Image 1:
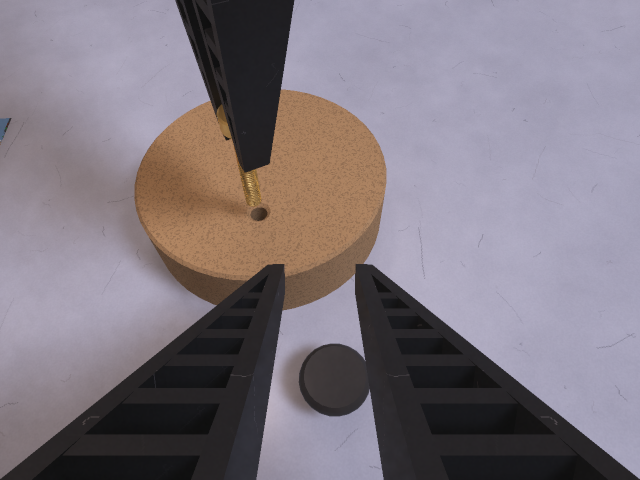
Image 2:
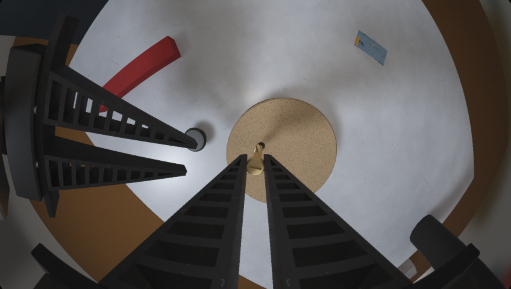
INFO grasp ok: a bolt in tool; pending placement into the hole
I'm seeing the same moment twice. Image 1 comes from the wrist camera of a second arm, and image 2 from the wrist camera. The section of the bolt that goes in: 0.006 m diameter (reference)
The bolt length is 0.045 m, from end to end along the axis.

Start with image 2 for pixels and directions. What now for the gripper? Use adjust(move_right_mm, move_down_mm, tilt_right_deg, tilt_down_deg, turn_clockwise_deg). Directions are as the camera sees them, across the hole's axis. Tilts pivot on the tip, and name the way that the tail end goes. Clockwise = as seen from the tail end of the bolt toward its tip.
adjust(2.4, 1.4, 4, 0, 0)
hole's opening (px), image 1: (258, 211)
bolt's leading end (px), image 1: (253, 200)
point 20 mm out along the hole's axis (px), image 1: (251, 178)
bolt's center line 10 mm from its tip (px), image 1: (250, 184)
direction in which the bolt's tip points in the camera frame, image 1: [-0.01, 0.50, 0.87]
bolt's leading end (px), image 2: (258, 147)
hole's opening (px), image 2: (261, 146)
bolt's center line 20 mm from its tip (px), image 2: (257, 155)
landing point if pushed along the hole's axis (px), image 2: (258, 144)
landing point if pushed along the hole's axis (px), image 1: (257, 217)

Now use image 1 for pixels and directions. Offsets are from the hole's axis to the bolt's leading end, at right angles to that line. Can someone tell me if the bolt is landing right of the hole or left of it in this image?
It's landing left of it.

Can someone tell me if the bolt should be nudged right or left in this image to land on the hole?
It should be nudged right.
